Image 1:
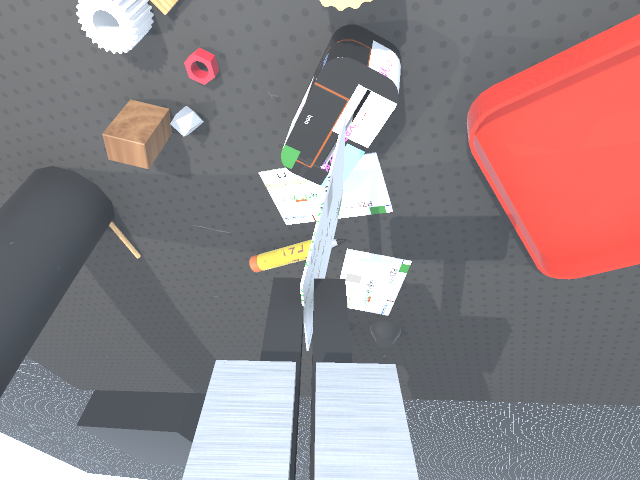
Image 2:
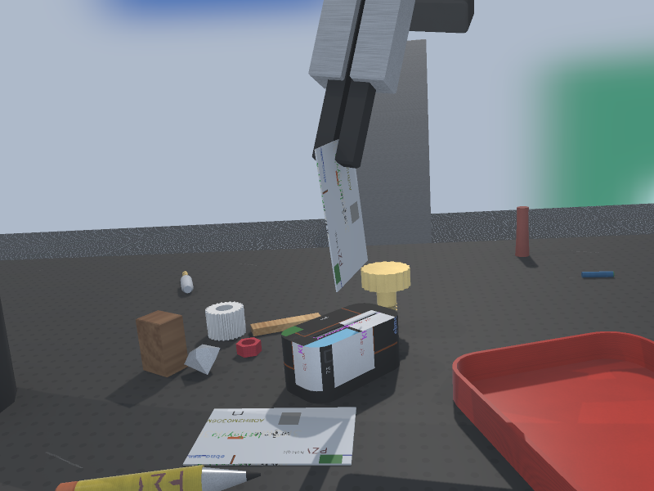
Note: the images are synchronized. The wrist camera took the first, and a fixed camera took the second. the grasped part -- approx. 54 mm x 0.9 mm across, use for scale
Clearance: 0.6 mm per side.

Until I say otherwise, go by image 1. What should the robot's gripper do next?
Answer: Tilt the grasped part's tail end 6° toward the viewer, pivoting on its tip. Turn it 24° clockwise, as seen from its tail end. Shift the grasped part 2.3 mm to the left and 6.1 mm away from the viewer. Then guide it straight in.
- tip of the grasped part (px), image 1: [343, 160]
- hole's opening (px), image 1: [344, 132]
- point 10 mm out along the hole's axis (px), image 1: [342, 143]
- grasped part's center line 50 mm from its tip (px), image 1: [323, 244]
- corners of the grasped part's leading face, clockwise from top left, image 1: [343, 117], [346, 117], [342, 196], [341, 196]
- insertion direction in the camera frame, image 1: [0.16, -0.74, 0.65]
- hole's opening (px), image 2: [348, 324]
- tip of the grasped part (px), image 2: [353, 275]
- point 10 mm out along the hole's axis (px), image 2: [347, 309]
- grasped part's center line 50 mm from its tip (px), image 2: [342, 199]
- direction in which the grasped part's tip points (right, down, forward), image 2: [0.15, 0.94, 0.30]
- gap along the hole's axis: 31.2 mm
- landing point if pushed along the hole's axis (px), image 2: [355, 321]
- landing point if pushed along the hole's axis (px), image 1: [350, 123]
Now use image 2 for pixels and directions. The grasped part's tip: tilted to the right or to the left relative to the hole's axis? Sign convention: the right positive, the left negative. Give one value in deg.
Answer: 4
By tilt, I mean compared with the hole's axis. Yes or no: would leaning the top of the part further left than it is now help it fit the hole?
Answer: no
